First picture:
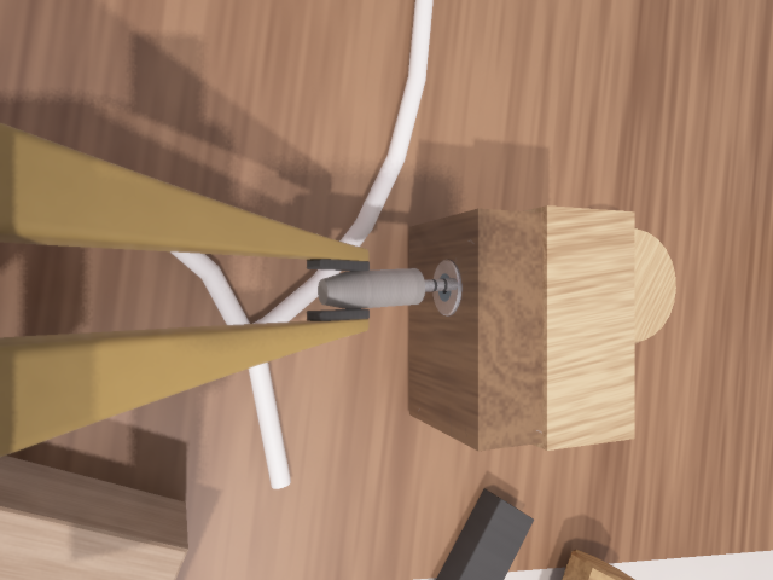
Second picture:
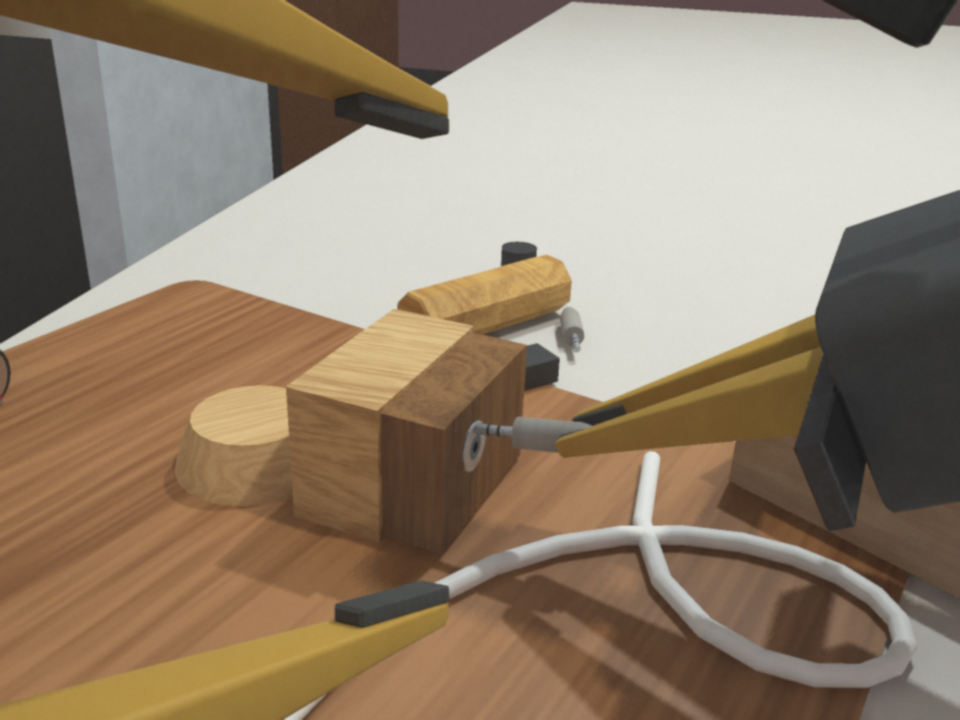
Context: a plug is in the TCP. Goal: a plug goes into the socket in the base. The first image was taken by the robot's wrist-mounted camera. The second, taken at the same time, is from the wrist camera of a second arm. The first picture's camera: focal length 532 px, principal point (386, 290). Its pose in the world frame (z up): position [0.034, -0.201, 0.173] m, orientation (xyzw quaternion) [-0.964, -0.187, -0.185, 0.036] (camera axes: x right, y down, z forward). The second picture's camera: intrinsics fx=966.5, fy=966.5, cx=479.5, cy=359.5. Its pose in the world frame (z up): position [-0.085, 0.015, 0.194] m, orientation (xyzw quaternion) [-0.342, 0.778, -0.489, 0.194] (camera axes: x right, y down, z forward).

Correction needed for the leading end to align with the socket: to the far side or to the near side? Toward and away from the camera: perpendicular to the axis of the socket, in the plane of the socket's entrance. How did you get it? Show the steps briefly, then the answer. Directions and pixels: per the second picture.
The second picture: leading end at (475, 428), socket at (475, 447)
The first picture: leading end at (455, 283), socket at (444, 287)
Let g be the gap along the axis, d the offset away from the second picture's camera, and s the offset downward in the second picture
s ≈ -5.6 mm
In the second picture it looks -1.4 mm out along the axis: 0.94 g + 0.34 d = -1.4
In the first picture it looks -1.0 mm across the axis (down is positive): 0.84 d - 0.55 s = -1.0
Solving: g = 0.3 mm, d = -4.9 mm
Final answer: far side

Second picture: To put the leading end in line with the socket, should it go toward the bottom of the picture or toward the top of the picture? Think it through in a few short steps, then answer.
Leading end at (475, 428), socket at (475, 447)
Gap along the axis ≈ 0.3 mm
Pushed straight in, it lands at (474, 428)
Its miss has a component of 17.7 px toward the top of the picture
Scale that way ≈ 3.13 px/mm
Offset = 17.7 / 3.13 = 5.7 mm
Final answer: down
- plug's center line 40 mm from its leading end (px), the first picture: (328, 291)
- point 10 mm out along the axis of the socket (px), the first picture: (414, 287)
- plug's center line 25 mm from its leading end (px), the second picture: (550, 435)
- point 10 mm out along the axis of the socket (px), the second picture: (503, 454)
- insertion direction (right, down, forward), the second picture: [-0.91, -0.21, 0.36]
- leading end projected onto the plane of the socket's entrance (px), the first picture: (456, 283)

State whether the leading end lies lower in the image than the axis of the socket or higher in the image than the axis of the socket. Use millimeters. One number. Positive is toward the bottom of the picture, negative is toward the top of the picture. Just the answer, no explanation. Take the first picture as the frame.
-1.1

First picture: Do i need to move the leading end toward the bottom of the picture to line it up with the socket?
yes
